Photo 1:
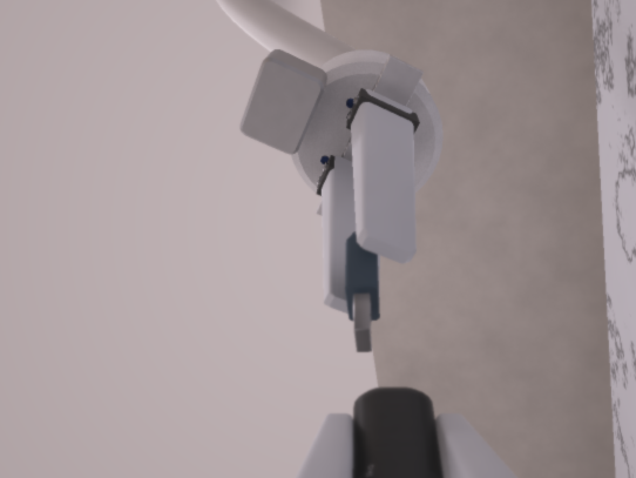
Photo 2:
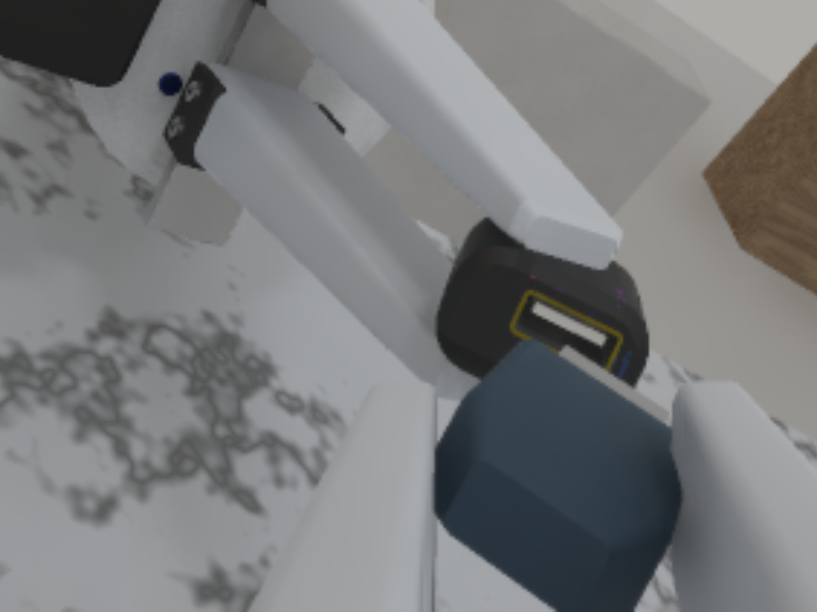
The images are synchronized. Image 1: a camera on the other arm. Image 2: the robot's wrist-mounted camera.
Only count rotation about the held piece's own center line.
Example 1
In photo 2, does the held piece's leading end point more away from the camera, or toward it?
away
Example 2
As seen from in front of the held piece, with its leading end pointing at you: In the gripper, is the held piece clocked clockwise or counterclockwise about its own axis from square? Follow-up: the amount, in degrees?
29° counterclockwise
